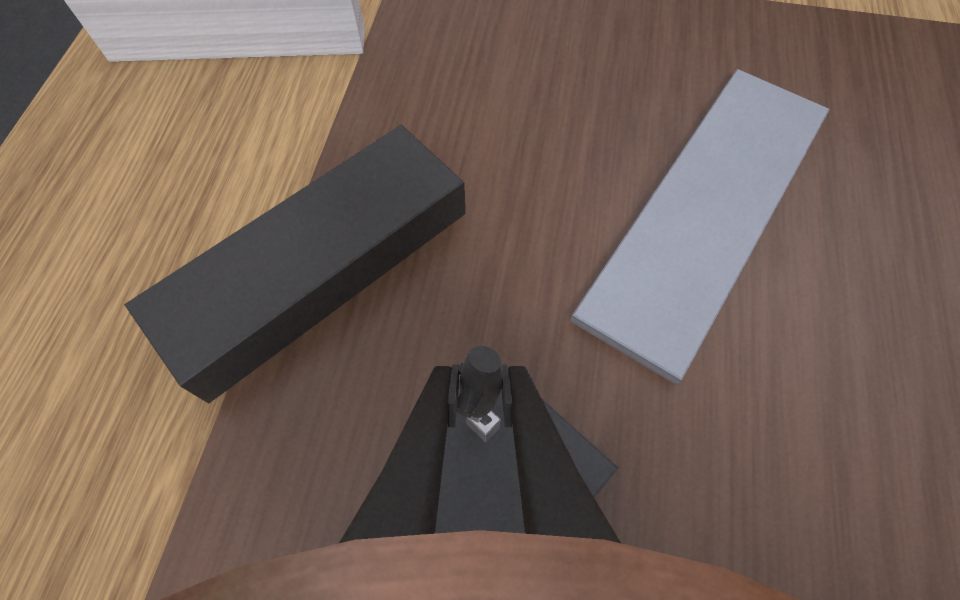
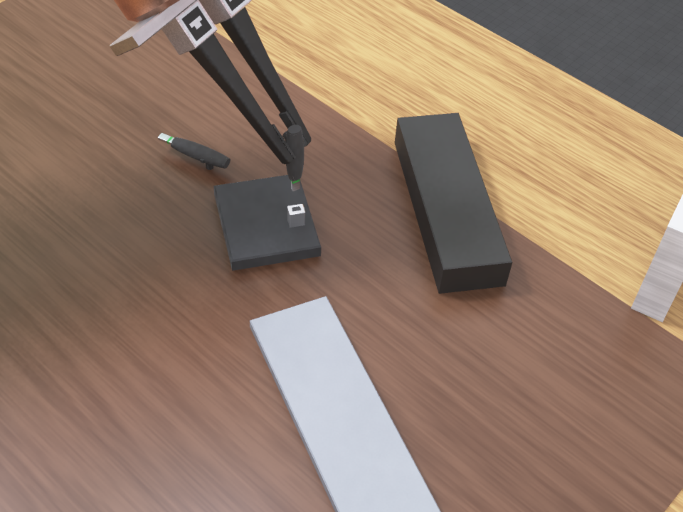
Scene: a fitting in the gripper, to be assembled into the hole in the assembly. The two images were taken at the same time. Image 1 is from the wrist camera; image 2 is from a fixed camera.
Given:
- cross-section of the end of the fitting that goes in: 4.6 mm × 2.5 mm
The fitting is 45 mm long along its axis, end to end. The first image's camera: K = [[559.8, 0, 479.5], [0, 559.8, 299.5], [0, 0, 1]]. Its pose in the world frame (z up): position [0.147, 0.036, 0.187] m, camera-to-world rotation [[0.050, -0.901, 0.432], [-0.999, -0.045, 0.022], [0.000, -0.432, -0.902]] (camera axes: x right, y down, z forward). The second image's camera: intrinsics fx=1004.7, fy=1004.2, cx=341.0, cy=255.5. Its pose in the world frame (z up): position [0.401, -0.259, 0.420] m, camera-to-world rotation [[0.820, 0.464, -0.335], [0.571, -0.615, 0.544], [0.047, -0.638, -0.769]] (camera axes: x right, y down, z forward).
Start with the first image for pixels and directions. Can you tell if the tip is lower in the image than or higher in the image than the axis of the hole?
Lower
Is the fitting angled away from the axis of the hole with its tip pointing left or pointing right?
Left
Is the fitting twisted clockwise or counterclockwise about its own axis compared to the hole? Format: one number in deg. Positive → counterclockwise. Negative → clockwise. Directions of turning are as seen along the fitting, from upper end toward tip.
15
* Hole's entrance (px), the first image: [483, 417]
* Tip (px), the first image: [474, 416]
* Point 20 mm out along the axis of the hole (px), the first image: [483, 399]
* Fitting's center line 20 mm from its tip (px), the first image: [478, 395]
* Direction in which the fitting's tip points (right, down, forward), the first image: [-0.06, 0.44, 0.89]
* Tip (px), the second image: [295, 188]
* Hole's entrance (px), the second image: [296, 208]
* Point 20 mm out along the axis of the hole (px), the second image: [296, 183]
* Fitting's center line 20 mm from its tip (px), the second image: [294, 163]
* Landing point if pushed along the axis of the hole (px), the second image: [295, 203]
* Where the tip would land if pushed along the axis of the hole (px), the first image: [474, 426]
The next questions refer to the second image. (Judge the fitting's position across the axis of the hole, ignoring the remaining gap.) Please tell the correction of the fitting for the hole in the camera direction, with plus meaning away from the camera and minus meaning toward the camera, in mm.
-4 mm
